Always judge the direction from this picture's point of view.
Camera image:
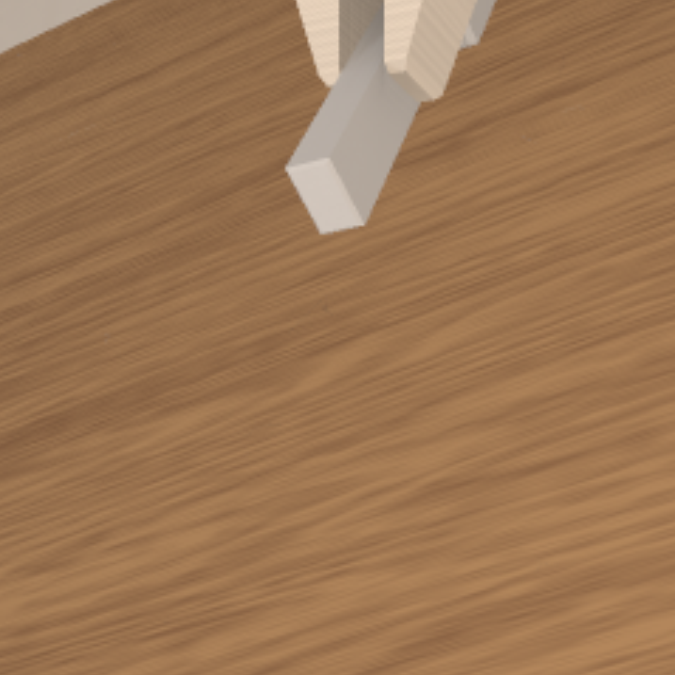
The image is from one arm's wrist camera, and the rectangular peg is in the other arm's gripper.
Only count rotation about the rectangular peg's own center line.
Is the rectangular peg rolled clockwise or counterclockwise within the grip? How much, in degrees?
4° counterclockwise
